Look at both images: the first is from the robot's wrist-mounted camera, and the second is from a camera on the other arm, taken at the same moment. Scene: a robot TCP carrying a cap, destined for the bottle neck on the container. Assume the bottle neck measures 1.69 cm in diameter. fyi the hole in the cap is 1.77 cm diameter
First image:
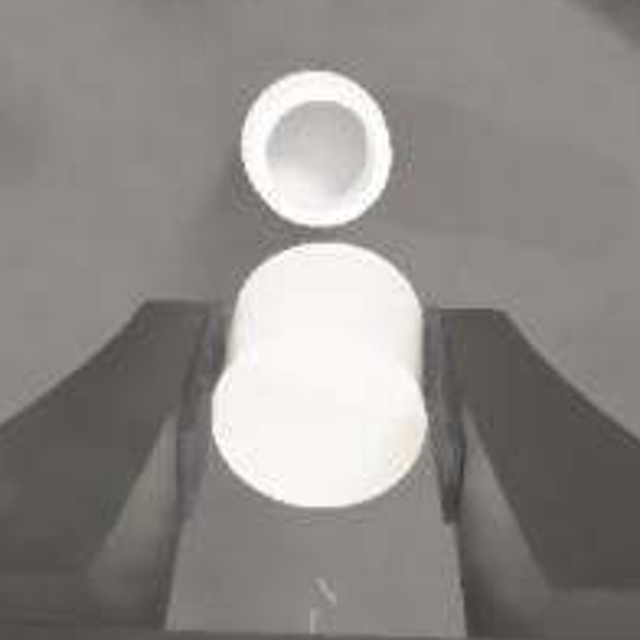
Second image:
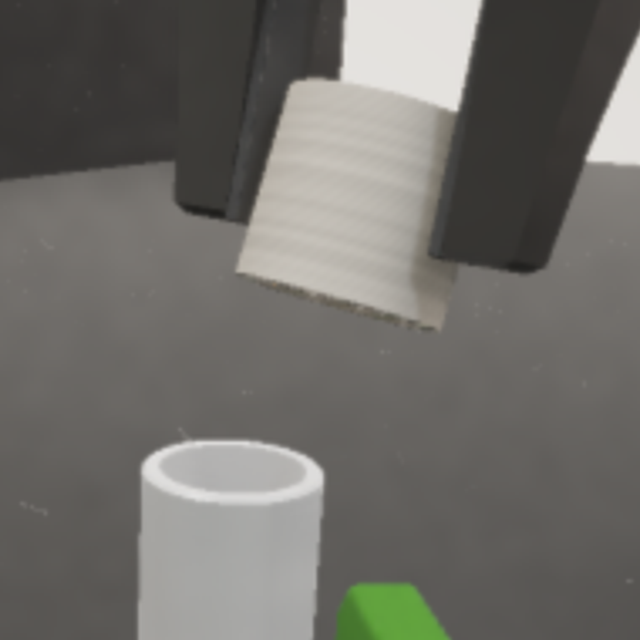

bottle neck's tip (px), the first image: (320, 156)
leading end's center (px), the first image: (328, 327)
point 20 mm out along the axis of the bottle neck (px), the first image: (325, 167)
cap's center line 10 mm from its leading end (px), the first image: (323, 372)
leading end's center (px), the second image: (336, 304)
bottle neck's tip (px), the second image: (232, 467)
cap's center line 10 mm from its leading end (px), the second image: (364, 209)
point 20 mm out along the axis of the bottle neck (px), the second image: (242, 255)
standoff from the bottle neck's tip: 12.7 mm
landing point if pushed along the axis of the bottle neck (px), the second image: (327, 422)
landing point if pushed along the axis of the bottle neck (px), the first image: (324, 307)
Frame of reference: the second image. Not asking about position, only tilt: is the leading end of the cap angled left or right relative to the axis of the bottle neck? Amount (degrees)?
13° left
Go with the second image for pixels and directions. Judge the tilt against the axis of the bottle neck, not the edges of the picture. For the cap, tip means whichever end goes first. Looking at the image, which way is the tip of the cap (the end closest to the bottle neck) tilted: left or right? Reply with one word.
left
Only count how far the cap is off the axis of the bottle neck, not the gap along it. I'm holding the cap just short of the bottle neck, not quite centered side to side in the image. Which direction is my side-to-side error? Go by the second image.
Rightward.
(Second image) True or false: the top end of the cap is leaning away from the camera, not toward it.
True
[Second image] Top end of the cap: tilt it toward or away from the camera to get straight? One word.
toward
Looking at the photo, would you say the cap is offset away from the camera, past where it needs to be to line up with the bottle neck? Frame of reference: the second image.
Yes
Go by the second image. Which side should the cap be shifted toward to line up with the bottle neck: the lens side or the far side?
the lens side
